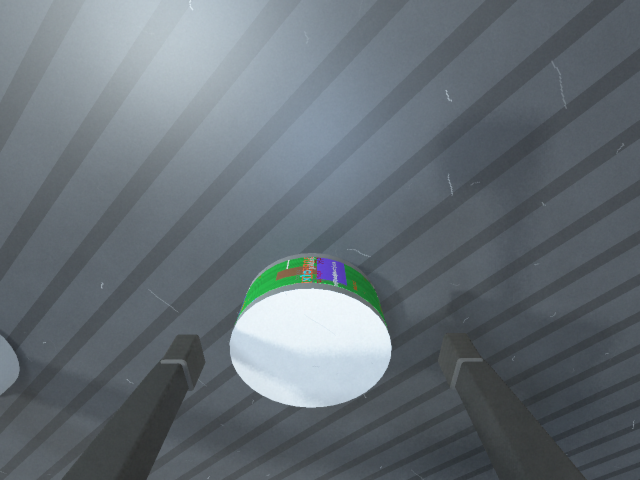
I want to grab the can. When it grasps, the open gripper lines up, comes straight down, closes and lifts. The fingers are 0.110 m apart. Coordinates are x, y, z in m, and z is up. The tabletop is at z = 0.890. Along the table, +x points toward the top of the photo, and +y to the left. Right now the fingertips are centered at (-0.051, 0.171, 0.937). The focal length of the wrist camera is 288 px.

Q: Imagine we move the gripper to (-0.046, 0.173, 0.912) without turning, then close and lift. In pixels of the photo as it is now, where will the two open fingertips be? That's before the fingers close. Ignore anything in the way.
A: (215, 306) and (421, 305)

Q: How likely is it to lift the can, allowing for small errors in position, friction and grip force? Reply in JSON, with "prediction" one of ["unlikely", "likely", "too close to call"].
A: {"prediction": "likely"}
